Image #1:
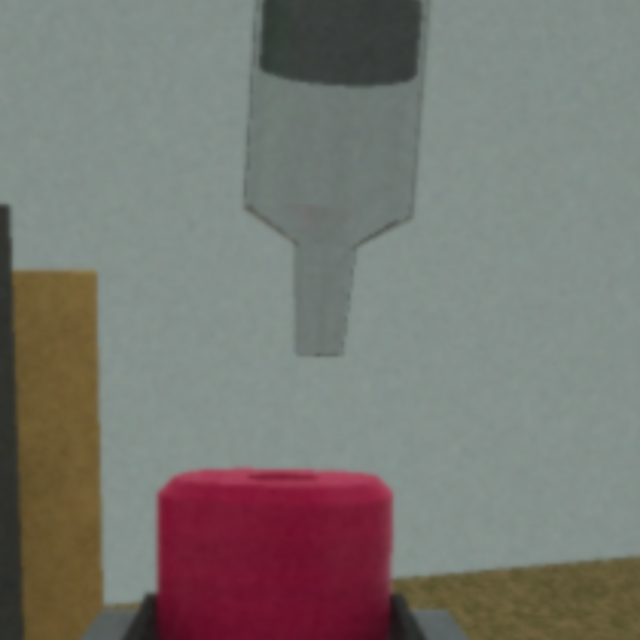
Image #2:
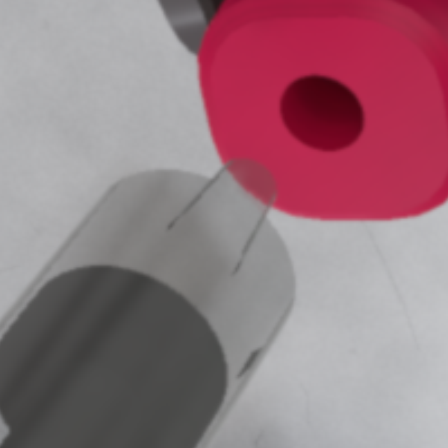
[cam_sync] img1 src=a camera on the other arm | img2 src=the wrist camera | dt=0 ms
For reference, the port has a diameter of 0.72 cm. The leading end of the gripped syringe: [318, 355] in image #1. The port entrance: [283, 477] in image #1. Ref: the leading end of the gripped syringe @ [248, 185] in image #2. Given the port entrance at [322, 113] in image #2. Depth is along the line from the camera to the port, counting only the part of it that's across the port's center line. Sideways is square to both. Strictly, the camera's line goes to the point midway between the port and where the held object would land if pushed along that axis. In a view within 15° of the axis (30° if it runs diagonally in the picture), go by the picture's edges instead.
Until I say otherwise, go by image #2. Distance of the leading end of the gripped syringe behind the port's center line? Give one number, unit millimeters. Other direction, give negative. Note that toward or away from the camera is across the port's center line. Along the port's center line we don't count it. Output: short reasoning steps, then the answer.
Image #2: tip at [248, 185], port at [322, 113]
Image #1: tip at [318, 355], port at [283, 477]
Let g be the gap along the axis, d the offset away from image #2's camera, and s the offset to the right in image #2
s ≈ -2.7 mm
In image #2 it looks 7.8 mm out along the axis: 0.53 g + 0.85 d + 0.01 s = 7.8
In image #1 it looks 11.9 mm out along the axis: 1.0 g + 0.06 d + 0.06 s = 11.9
Solving: g = 12.0 mm, d = 1.8 mm
=> 1.8
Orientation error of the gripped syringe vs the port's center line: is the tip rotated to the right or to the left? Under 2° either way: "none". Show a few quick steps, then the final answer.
Tip at [248, 185]
30 mm back along its center line: [106, 384]
If it were straight, that would be at [135, 401]
The difference has a component of 33.0 px to the left
At about 15.06 px/mm, that's 33.0 / 15.06 = 2.2 mm
Its rear end leans asin(2.2 / 30) = 4° that way, so its tip points to the right
=> right
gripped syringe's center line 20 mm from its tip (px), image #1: [332, 140]
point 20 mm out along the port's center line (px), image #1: [286, 270]
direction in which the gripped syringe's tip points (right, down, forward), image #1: [-0.06, 0.98, 0.17]
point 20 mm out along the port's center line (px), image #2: [261, 236]
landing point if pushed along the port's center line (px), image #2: [285, 114]
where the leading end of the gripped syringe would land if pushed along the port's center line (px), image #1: [315, 478]
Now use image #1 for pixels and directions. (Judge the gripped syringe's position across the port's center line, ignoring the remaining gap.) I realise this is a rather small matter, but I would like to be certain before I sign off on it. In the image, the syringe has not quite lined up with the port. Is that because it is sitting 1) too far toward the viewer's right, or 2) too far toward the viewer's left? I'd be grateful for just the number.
1
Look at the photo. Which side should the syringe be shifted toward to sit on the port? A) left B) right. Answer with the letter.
A
